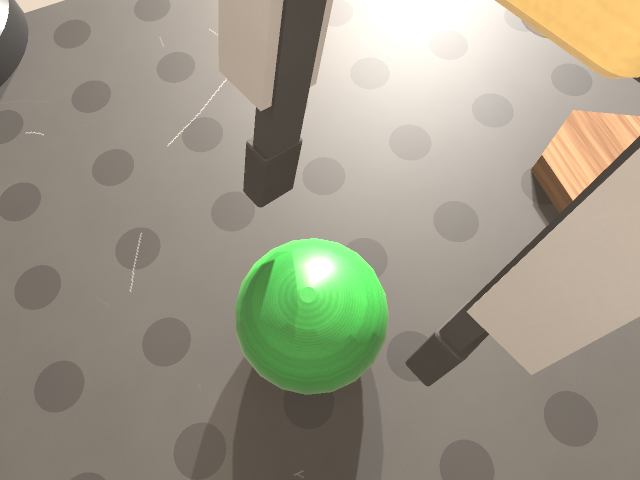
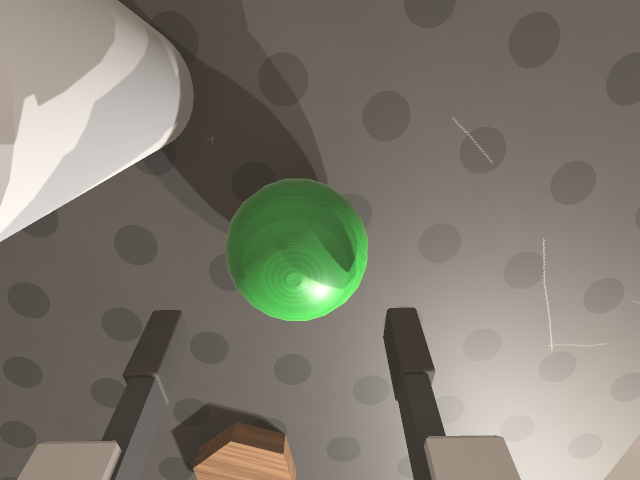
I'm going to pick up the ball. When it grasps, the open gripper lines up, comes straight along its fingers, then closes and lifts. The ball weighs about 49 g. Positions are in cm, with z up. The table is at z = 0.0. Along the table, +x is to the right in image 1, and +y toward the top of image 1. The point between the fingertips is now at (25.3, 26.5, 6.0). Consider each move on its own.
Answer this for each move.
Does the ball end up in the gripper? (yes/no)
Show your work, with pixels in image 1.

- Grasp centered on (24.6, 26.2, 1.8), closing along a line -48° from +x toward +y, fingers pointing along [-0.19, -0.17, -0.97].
Open fingertips: (268, 254) and (379, 375)
Their height above the table: 1.8 cm
Way in: clear.
The fingers overlap it by 3.5 cm from their tips.
Width at the pads: 5.3 cm
Once gripped, the pads press on it head-on.
Weight: about 49 g
Center of mass: (311, 314)
The pads can hold that.
Answer: yes

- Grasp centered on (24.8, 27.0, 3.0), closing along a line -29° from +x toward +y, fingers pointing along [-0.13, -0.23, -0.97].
Open fingertips: (255, 242) and (408, 322)
Their height above the table: 3.0 cm
Way in: clear.
The fingers overlap it by 2.0 cm from their tips.
Width at the pads: 4.9 cm
Once gripped, the pads press on it about 20° from head-on.
Weight: about 49 g
Center of mass: (311, 314)
The pads can hold that.
Answer: yes
